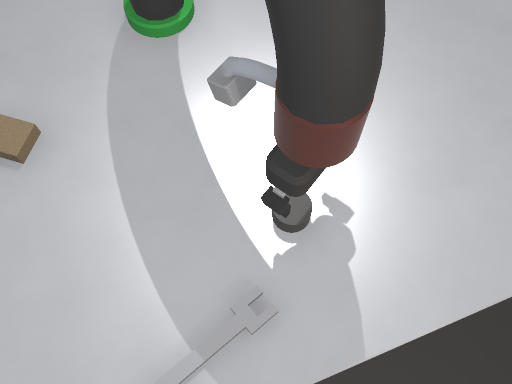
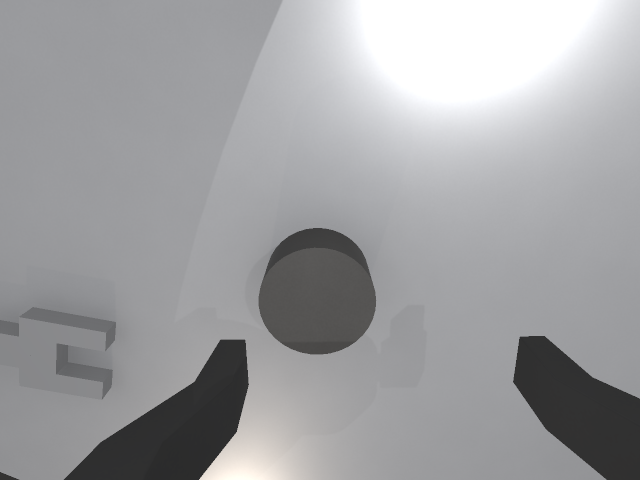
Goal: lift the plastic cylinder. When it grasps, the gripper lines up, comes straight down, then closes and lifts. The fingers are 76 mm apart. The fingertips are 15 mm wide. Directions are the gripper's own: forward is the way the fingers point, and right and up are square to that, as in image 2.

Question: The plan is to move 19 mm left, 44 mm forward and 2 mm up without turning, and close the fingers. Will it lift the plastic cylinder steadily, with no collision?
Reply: Yes.
